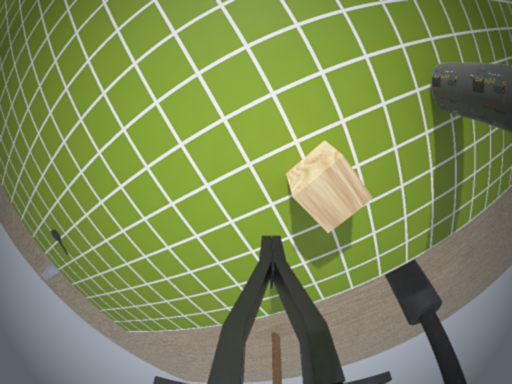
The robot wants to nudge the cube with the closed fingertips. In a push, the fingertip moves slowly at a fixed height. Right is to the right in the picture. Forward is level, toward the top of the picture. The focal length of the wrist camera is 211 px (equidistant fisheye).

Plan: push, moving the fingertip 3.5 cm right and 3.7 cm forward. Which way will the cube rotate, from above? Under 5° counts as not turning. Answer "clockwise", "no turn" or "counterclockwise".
no turn
